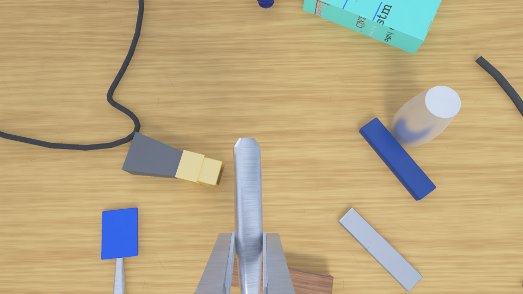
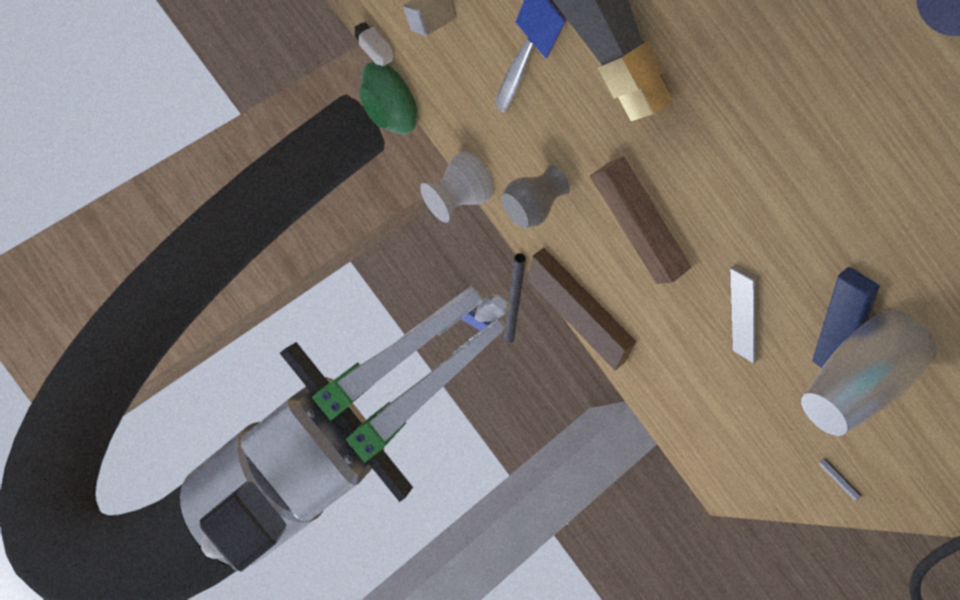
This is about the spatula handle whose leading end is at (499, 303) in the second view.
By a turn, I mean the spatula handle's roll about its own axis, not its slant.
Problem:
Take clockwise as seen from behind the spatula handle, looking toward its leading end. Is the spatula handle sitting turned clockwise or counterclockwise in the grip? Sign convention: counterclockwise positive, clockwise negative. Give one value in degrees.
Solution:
-20
